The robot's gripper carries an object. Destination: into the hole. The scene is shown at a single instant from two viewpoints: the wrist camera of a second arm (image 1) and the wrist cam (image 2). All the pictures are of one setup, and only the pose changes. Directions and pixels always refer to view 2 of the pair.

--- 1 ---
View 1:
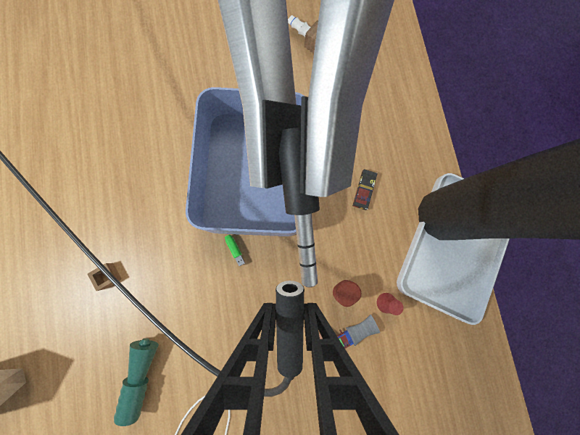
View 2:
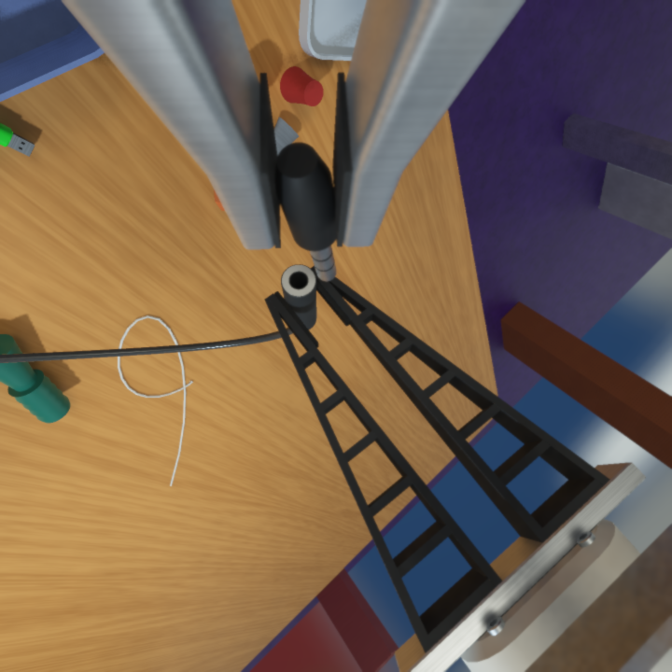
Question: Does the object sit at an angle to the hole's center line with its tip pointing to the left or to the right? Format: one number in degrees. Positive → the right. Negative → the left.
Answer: 7
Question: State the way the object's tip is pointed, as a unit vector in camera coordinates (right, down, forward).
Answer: [0.08, 0.24, 0.97]

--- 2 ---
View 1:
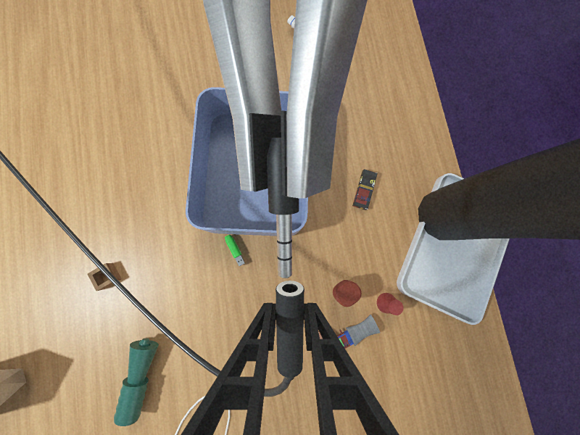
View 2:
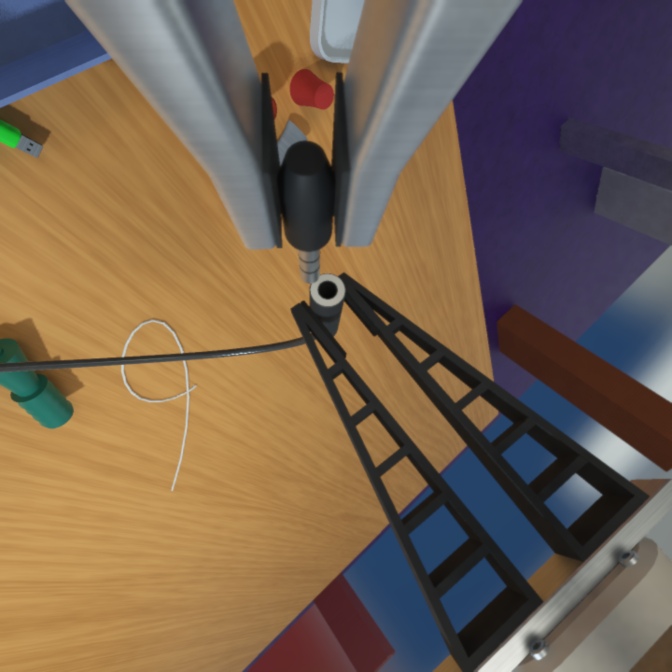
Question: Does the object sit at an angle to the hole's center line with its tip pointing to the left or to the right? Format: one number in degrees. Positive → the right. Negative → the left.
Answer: 1
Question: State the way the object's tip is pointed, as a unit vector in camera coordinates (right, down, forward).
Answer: [-0.04, 0.26, 0.97]

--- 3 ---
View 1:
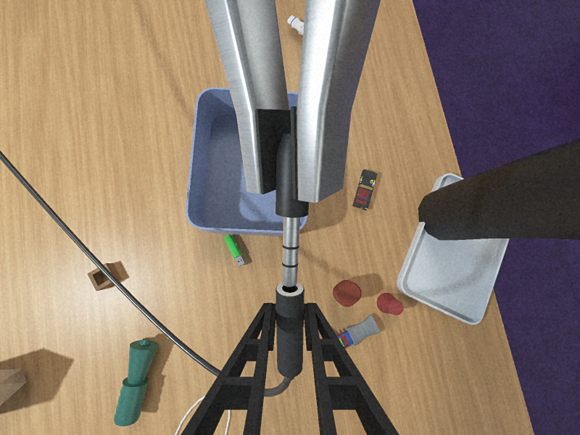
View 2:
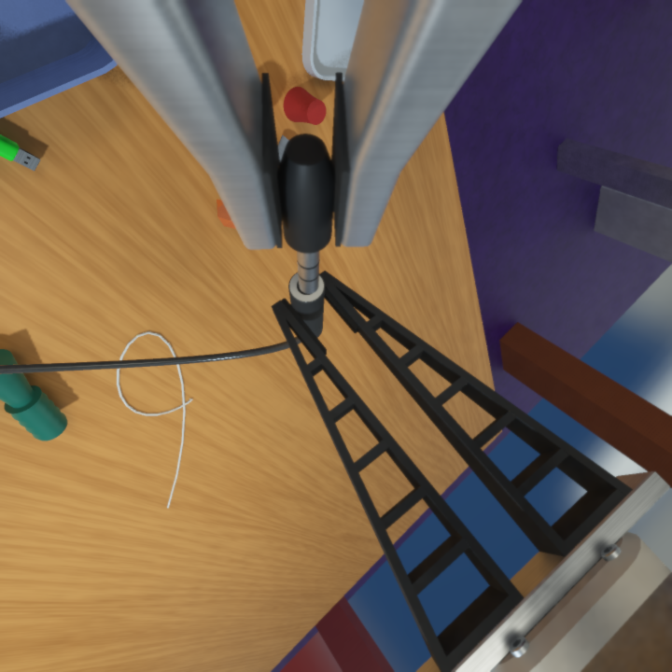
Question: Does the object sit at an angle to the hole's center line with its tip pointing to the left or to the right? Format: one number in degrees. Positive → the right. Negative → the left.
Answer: 0
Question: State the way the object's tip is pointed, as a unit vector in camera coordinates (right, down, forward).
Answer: [-0.05, 0.35, 0.94]
